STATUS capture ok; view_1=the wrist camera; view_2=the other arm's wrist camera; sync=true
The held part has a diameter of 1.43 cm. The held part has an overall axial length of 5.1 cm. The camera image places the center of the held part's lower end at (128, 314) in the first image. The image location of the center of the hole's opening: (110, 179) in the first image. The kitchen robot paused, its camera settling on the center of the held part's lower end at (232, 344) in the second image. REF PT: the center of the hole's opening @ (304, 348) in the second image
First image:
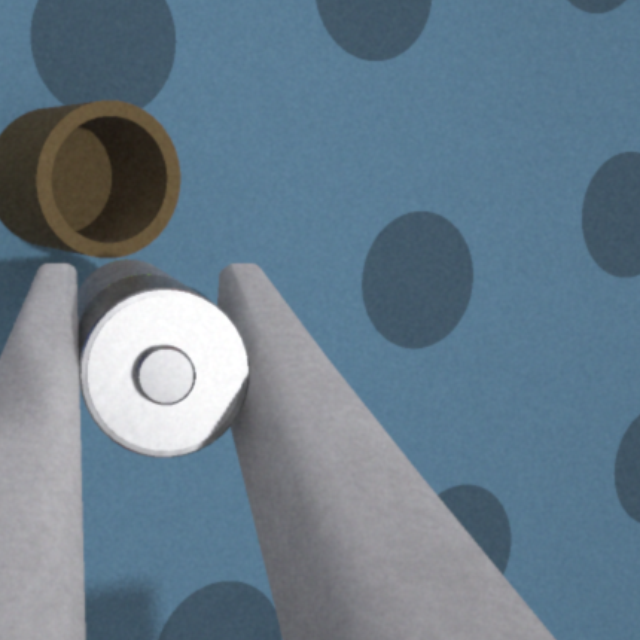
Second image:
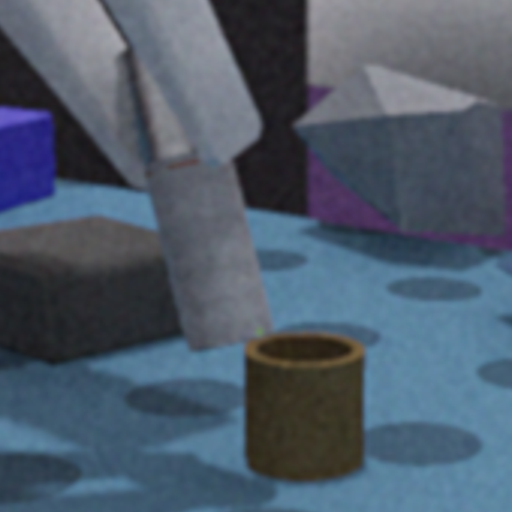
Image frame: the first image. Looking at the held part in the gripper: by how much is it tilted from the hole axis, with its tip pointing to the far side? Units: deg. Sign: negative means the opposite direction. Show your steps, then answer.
Tip at (128, 314)
50 mm back along its center line: (164, 373)
If it were straight, that would be at (376, 390)
The difference has a component of 186.4 px to the near side
At about 9.95 px/mm, that's 186.4 / 9.95 = 18.7 mm
Its back end leans asin(18.7 / 50) = 22° that way, so its tip points to the far side
Final answer: 22

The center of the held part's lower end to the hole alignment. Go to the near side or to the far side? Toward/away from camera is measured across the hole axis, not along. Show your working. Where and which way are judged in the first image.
The first image: tip at (128, 314), hole at (110, 179)
The second image: tip at (232, 344), hole at (304, 348)
Let g be the gap along the axis, d the offset away from the first image's camera, and s the offset downward in the first image
s ≈ 16.9 mm
In the first image it looks 3.0 mm out along the axis: 0.41 g + 0.9 d - 0.13 s = 3.0
In the second image it looks 0.7 mm out along the axis: 0.96 g - 0.24 d - 0.17 s = 0.7
Solving: g = 4.6 mm, d = 3.7 mm
Final answer: near side
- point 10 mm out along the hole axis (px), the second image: (304, 293)
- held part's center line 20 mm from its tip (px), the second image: (203, 226)
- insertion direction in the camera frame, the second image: [-0.07, 0.95, 0.31]
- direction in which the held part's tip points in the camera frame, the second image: [0.23, 0.97, 0.07]
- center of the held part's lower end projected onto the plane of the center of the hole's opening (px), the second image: (233, 370)
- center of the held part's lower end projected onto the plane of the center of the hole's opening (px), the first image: (113, 309)

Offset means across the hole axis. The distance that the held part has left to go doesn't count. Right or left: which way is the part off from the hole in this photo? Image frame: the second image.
It's off to the left.

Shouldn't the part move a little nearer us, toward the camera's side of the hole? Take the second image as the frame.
No

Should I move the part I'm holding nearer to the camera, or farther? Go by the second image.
I should move it farther.
